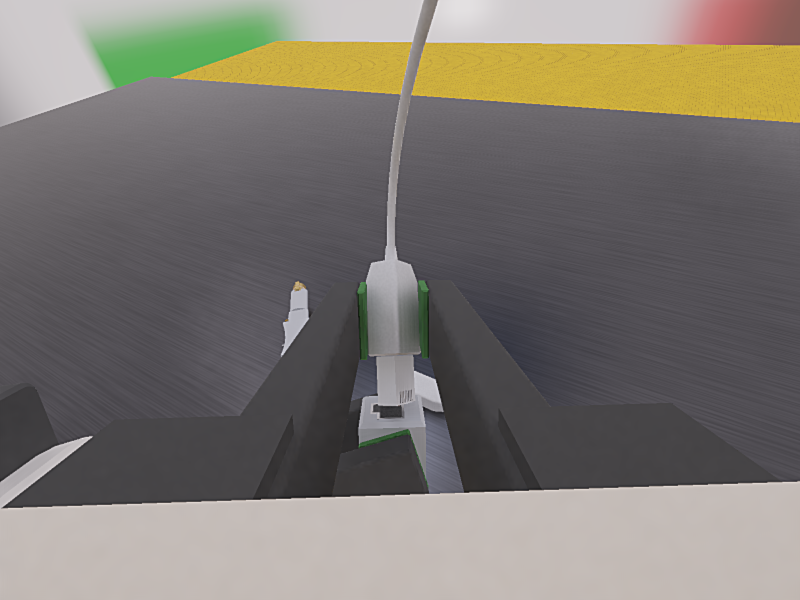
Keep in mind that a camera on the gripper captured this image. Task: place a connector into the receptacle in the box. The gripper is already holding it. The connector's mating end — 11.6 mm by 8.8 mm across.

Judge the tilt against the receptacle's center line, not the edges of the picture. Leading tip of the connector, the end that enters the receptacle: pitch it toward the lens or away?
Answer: Away
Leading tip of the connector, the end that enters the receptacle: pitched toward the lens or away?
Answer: Toward the lens
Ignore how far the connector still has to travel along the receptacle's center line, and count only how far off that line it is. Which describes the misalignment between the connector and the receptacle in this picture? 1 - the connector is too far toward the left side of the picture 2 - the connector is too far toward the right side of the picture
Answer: 2
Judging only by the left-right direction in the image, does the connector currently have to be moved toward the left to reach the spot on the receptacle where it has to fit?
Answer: Yes
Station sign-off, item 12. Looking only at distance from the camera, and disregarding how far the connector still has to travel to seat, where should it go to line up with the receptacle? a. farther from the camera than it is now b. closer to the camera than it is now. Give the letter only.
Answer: a
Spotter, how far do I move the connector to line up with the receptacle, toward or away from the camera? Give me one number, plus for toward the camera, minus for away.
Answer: -3.1 mm
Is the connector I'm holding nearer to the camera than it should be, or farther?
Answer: It's nearer than it should be.
